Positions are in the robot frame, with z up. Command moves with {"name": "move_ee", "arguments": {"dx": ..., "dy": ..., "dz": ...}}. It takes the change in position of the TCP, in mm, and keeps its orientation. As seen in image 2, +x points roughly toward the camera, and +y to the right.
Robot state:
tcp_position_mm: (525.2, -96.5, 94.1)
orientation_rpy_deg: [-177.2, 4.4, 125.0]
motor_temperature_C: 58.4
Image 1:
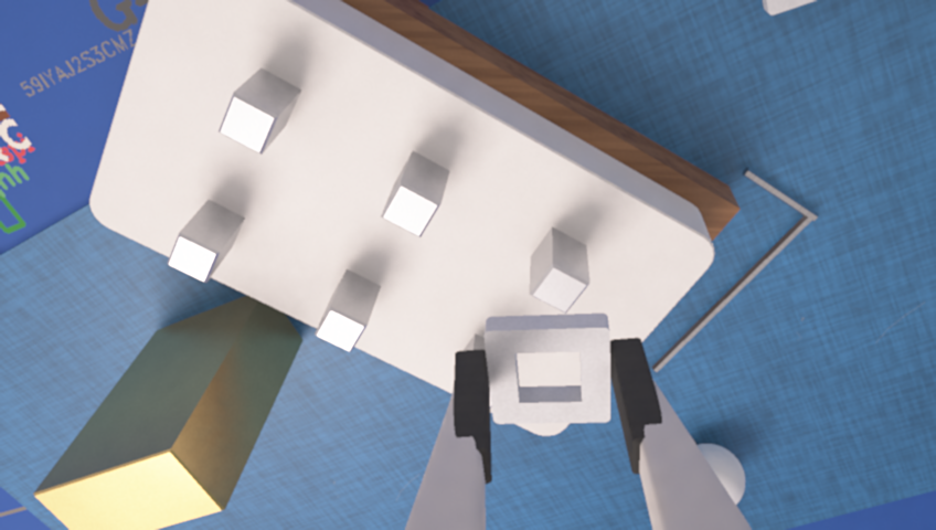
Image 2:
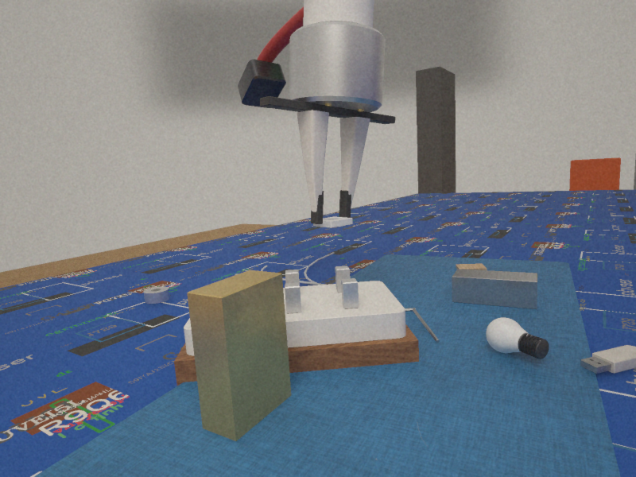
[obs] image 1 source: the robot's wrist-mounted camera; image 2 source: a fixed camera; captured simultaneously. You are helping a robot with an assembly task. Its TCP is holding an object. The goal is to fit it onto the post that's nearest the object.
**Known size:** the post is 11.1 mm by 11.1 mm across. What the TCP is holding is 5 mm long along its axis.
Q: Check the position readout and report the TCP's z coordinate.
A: 94.1
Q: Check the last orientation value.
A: [-177.2, 4.4, 125.0]
